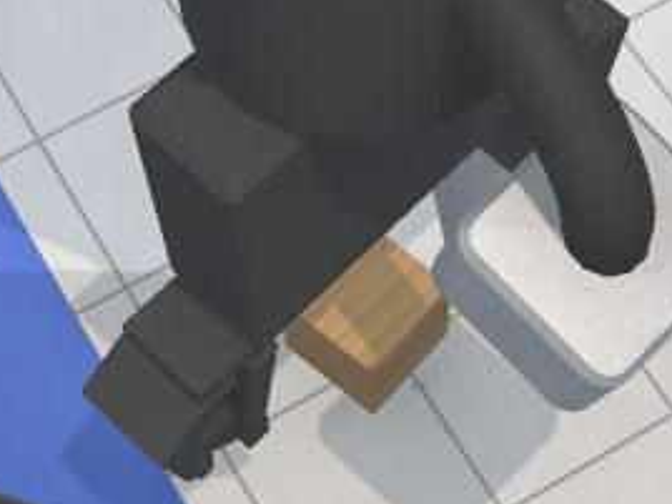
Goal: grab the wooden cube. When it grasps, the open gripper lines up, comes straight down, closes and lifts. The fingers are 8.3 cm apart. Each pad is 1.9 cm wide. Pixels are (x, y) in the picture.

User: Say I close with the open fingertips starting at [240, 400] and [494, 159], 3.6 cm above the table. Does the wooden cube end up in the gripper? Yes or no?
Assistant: No
